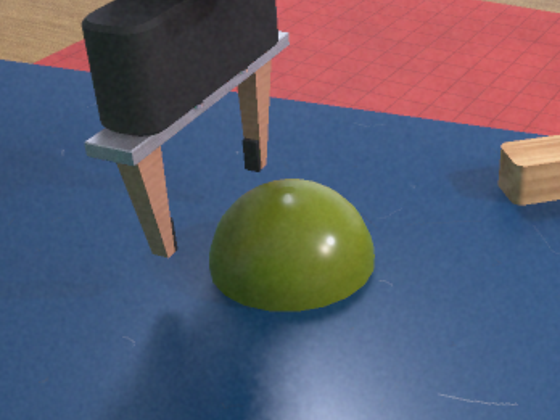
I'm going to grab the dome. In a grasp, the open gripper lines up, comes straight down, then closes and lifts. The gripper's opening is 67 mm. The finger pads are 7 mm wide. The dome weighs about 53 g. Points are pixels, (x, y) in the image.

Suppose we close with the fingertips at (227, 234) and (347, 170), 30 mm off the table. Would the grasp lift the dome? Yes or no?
No
